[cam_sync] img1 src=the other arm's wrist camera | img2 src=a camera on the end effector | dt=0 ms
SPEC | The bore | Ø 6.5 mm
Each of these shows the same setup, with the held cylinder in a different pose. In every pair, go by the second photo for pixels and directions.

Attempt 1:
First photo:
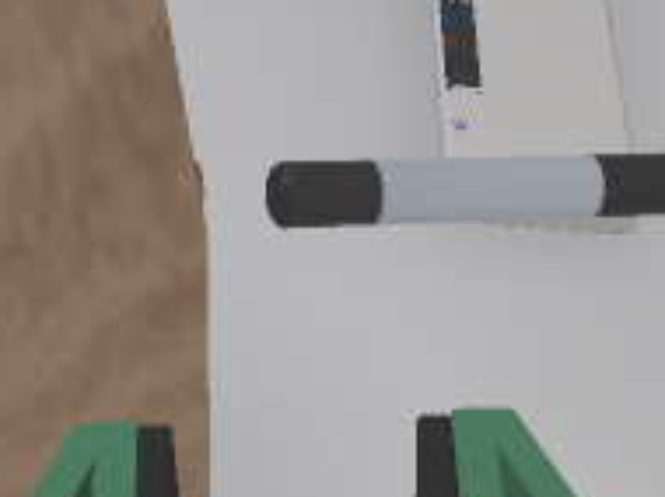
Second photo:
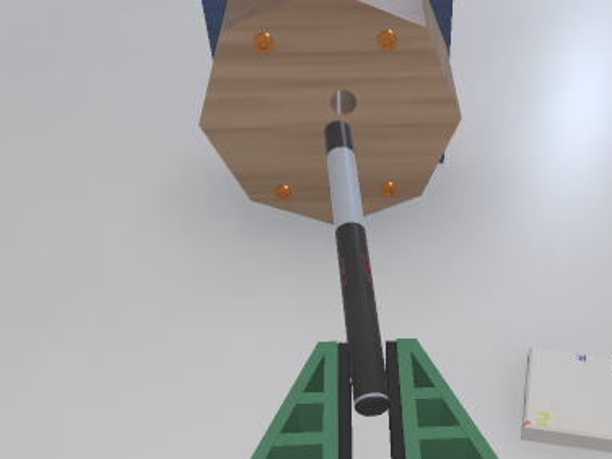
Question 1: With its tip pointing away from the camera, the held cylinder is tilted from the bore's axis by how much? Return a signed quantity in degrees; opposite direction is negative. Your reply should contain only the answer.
-6

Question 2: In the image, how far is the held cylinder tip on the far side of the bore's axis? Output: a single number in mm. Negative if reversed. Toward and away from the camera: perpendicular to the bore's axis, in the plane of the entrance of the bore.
0

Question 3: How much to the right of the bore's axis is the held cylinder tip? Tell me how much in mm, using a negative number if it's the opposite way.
-1

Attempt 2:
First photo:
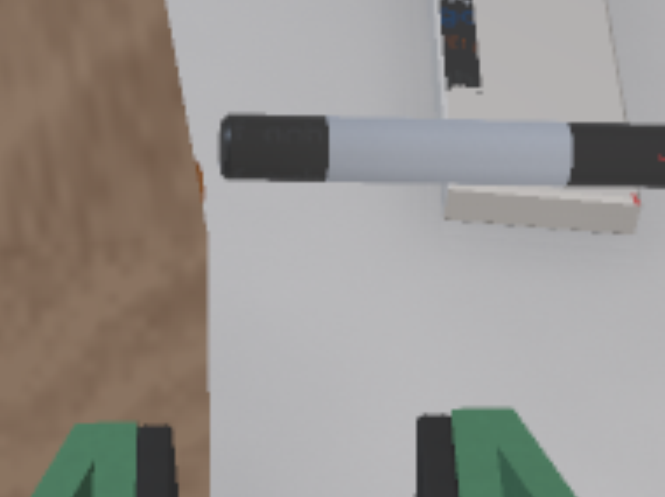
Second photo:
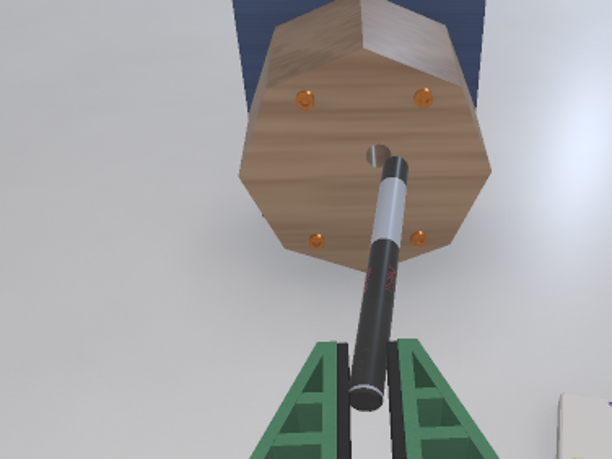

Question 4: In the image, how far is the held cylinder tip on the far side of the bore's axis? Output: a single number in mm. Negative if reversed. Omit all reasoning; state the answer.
-2

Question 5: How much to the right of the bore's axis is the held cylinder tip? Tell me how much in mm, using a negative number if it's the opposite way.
4

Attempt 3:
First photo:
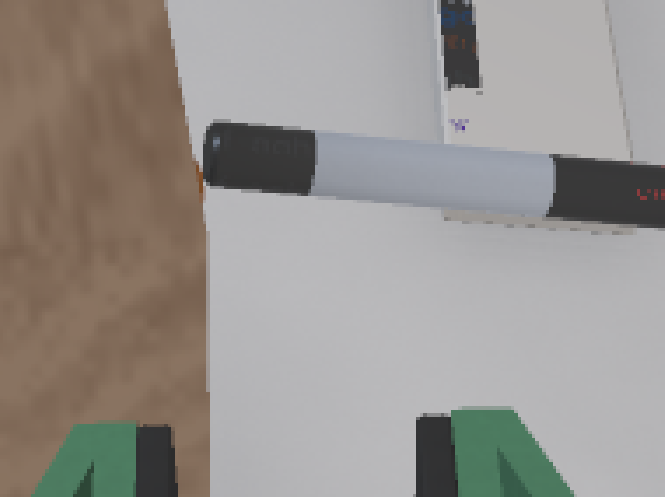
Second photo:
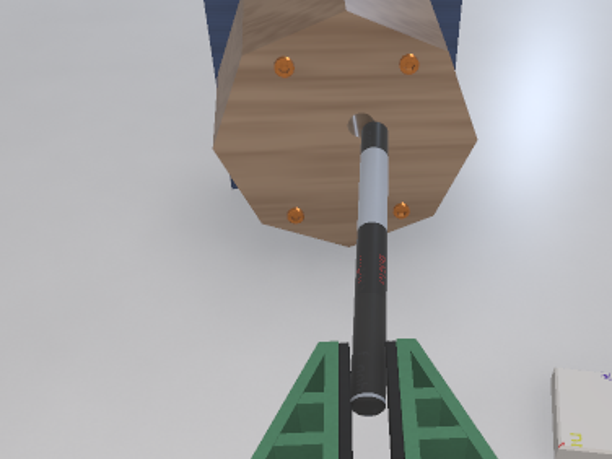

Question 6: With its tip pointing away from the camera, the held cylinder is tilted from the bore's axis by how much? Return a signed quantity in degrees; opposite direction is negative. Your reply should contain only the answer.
-5

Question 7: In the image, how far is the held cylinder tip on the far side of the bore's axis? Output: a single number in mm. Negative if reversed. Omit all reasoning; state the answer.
-2

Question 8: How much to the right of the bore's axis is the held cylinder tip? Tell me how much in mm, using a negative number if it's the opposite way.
3
